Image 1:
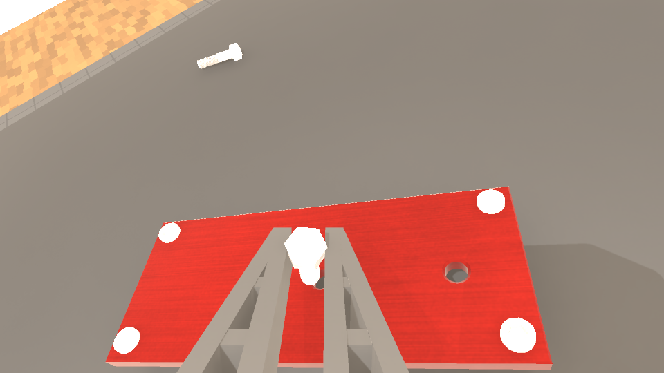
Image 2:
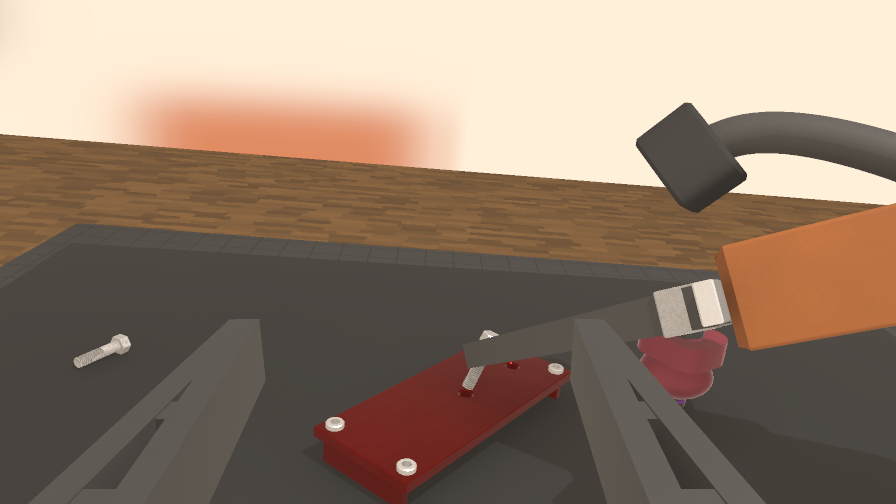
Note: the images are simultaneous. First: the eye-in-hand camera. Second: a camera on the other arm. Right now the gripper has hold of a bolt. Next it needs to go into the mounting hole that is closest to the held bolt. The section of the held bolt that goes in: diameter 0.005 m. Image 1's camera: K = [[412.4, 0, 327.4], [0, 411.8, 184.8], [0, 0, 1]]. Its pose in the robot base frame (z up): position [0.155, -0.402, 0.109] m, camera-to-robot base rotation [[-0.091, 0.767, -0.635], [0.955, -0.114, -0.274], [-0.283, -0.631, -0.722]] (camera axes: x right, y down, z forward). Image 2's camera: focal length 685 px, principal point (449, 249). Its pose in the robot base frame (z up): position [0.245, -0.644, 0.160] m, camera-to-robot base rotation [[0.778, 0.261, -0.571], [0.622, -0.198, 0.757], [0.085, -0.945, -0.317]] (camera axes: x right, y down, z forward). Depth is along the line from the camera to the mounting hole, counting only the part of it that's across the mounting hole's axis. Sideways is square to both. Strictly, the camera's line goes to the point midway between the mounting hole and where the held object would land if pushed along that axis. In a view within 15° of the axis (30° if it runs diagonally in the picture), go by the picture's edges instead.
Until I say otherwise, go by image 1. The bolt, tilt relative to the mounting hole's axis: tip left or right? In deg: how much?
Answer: 7° left
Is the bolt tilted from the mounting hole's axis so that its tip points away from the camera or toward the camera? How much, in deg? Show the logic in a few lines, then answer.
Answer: Tip at (310, 275)
20 mm back along its center line: (306, 251)
If it were straight, that would be at (282, 233)
The difference has a component of 24.4 px toward the camera
At about 3.53 px/mm, that's 24.4 / 3.53 = 6.9 mm
Its back end leans asin(6.9 / 20) = 20° that way, so its tip points away from the camera
Answer: 20° away
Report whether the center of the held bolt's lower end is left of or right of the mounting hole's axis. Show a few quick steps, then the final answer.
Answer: Tip at (310, 275), mounting hole at (321, 277)
Gap along the axis ≈ 4.1 mm
Pushed straight in, it lands at (315, 283)
Its miss has a component of 7.8 px left
Scale that way ≈ 3.78 px/mm
Offset = 7.8 / 3.78 = 2.1 mm
Answer: left
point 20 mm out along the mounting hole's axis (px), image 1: (295, 237)
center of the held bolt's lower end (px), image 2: (467, 386)
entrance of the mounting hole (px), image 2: (465, 393)
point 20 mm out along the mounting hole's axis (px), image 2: (470, 349)
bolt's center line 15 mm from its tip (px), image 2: (483, 355)
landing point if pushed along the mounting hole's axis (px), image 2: (466, 395)
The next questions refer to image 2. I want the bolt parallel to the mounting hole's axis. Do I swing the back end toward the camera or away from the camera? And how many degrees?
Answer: 8° toward
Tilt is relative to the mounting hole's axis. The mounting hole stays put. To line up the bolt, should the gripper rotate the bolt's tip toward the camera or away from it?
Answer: Rotate the tip 8° away from the camera.
